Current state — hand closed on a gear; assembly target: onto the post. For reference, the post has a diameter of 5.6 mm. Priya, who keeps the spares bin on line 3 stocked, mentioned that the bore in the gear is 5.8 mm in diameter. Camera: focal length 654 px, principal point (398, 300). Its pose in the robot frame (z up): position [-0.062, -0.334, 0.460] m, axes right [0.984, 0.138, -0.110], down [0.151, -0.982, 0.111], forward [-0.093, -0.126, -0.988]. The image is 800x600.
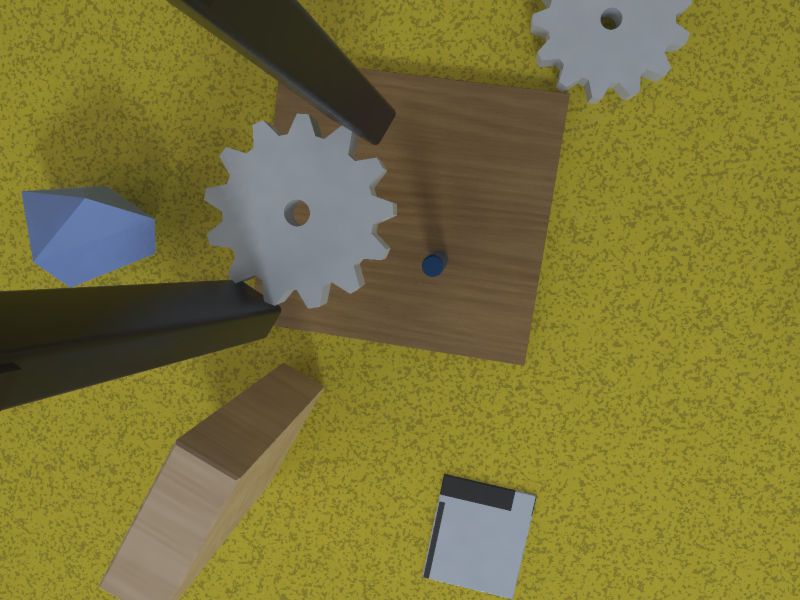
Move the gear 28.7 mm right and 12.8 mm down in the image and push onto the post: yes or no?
Yes. It's already straight, so go ahead.
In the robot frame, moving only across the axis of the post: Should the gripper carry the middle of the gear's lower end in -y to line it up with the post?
Yes
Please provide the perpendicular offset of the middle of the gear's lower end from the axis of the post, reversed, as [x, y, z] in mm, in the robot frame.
[30.2, -8.6, 0.0]
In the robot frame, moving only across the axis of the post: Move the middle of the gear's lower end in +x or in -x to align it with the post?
+x
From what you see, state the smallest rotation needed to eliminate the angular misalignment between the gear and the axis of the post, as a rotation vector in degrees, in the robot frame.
[0, 0, 0]
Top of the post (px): (432, 266)
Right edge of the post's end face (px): (442, 266)
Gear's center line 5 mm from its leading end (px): (300, 213)
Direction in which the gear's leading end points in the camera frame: [0.11, -0.11, 0.99]
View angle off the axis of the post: 4.8°
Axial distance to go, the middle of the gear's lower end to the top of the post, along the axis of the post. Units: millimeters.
Unclear when looking along the axis: probably 0 to 16 mm. A side view would help.
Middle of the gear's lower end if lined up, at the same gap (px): (429, 269)
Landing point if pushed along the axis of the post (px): (319, 214)
